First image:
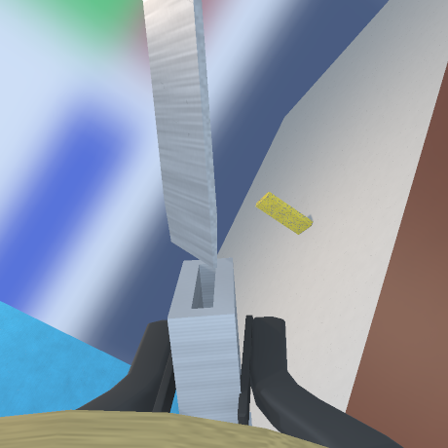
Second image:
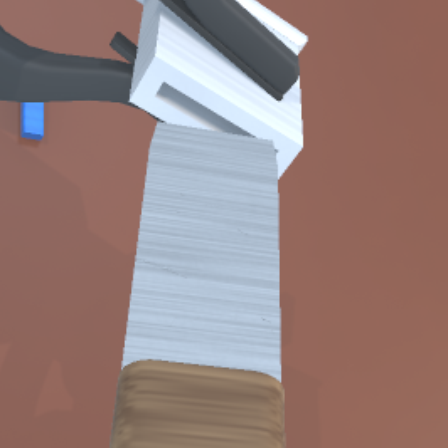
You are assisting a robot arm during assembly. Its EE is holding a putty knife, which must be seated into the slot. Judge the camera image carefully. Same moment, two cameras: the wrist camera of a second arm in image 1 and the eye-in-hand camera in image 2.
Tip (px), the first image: (192, 253)
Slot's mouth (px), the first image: (205, 283)
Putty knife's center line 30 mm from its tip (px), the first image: (174, 58)
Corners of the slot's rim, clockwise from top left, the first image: (199, 264), (216, 263), (213, 307), (191, 308)
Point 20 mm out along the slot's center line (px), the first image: (193, 166)
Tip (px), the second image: (215, 132)
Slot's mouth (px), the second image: (218, 124)
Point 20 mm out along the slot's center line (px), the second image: (215, 192)
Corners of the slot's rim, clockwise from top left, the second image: (163, 81), (278, 150), (269, 163), (154, 96)
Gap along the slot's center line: 6 mm
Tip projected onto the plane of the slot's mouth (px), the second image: (216, 113)
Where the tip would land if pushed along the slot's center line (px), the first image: (195, 286)
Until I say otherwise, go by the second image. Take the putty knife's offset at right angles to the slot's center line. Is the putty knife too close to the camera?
Yes.
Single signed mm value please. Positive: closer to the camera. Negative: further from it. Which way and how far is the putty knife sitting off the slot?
2
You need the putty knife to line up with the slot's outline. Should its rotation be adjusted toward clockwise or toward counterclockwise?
It should be adjusted toward clockwise.
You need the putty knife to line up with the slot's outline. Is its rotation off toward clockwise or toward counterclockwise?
It's off toward counterclockwise.
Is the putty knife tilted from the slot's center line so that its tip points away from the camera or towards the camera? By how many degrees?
Towards, 1°
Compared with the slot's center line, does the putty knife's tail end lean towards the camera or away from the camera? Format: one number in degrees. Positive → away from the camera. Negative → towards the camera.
1
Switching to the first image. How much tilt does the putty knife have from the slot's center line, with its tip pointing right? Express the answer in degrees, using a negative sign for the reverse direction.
-1
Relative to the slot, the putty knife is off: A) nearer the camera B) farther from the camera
A
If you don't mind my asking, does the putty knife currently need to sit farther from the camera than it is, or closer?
farther
